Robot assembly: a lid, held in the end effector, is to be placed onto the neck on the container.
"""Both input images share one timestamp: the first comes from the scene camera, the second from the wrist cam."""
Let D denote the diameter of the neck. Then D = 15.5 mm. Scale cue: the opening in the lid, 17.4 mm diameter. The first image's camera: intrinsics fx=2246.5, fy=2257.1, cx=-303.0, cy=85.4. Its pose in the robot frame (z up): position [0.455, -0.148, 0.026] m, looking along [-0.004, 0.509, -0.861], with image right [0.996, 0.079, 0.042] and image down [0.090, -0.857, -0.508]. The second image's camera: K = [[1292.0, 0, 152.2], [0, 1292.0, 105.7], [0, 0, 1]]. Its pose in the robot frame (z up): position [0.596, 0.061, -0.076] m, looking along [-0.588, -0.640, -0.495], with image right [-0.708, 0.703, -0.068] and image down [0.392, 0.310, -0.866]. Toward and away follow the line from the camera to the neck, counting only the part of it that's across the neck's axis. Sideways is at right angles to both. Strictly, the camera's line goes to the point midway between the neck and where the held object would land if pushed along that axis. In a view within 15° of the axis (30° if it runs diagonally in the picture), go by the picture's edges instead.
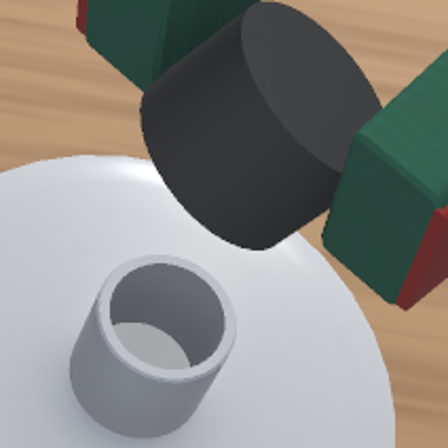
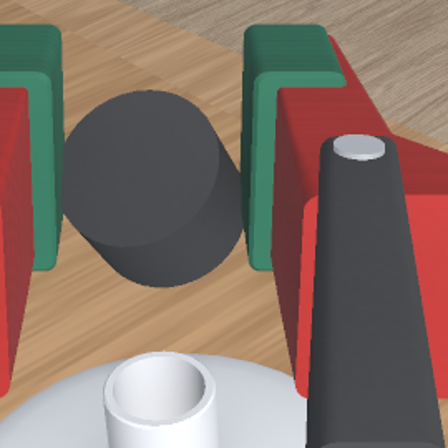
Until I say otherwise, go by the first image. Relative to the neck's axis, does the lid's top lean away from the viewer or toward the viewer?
away
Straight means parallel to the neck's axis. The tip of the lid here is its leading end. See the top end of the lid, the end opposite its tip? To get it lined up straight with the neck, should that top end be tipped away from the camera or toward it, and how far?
Toward the camera, 25 degrees.
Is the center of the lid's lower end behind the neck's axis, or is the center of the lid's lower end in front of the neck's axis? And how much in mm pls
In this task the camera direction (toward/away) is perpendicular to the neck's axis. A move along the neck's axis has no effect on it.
1.8 mm behind
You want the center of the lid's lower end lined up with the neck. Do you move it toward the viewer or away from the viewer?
toward
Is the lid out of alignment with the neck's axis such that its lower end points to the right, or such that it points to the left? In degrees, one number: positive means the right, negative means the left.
-23
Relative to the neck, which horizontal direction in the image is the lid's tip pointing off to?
Left
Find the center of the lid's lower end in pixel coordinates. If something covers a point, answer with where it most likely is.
(212, 163)
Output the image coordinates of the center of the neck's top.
(167, 315)
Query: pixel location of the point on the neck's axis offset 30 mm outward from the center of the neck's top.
(235, 187)
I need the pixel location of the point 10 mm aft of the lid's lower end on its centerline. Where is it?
(287, 110)
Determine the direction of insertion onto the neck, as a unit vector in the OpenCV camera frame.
[-0.04, 0.51, 0.86]
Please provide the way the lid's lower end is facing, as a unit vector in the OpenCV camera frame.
[-0.57, 0.53, 0.62]
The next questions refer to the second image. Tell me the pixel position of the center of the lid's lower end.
(170, 212)
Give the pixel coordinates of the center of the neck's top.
(158, 387)
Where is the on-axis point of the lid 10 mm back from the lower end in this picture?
(146, 179)
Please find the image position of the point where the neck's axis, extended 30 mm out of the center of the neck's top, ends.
(143, 205)
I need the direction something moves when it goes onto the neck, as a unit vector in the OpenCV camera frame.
[0.07, 0.87, 0.49]
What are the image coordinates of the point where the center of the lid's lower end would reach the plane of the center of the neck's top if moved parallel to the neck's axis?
(183, 389)
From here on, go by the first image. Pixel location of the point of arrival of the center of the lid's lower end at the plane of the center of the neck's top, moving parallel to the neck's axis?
(149, 290)
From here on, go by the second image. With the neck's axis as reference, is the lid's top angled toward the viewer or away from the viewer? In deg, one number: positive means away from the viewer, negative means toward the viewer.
-31
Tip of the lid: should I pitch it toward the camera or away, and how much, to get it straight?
Toward, 31°
